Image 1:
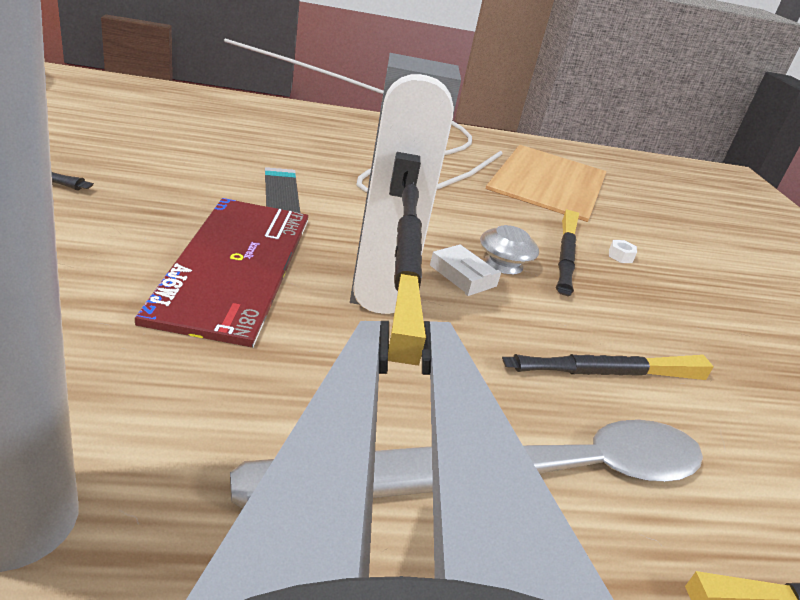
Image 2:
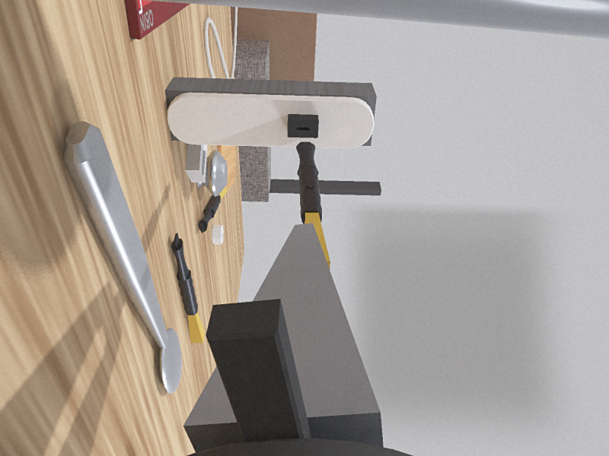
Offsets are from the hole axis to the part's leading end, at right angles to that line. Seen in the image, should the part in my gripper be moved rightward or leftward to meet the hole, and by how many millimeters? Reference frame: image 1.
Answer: Leftward, 2.1 mm

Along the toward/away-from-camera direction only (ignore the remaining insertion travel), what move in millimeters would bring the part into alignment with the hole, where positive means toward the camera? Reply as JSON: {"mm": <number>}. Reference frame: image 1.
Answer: {"mm": -0.7}

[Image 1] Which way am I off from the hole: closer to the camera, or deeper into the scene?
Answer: Closer to the camera.

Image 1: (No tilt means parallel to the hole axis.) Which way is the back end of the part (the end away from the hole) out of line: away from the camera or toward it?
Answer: Toward it

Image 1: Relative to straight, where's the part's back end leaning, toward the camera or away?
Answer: It's leaning toward the camera.

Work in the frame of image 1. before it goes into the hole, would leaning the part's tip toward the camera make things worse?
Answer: no
